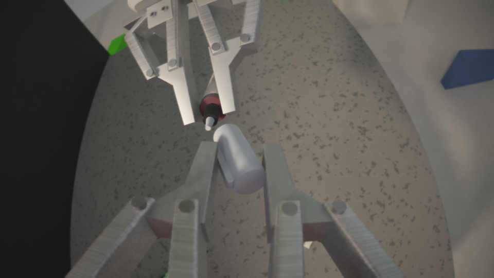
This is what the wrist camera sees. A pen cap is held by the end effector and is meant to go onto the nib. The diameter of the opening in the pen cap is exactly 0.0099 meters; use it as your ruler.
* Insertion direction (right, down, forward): [0.00, -0.59, 0.80]
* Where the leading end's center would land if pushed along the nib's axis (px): (227, 131)
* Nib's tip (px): (208, 128)
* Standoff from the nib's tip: 2.9 mm
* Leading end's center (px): (226, 135)
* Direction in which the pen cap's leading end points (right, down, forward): [-0.36, -0.57, 0.74]
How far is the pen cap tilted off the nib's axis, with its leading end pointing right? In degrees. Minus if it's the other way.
-21
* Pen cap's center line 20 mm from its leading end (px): (241, 163)
